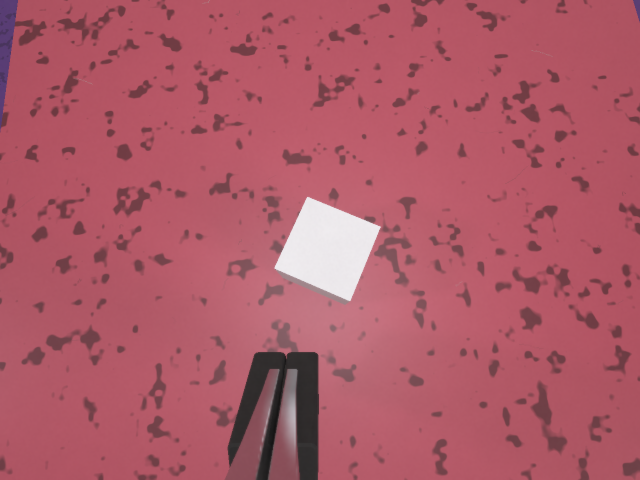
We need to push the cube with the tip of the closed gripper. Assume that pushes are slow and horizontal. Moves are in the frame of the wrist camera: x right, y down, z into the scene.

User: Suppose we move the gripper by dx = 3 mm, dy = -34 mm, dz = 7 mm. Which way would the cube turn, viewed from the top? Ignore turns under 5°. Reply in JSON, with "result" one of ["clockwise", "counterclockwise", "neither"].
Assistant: {"result": "clockwise"}

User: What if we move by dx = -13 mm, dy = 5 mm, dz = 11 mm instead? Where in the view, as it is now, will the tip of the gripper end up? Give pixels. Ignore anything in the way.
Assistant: (249, 381)

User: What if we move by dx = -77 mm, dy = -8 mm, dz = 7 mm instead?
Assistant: (39, 345)

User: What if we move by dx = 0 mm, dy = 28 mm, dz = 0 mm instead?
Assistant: (287, 478)

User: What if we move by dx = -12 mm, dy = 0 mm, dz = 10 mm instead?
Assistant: (250, 368)
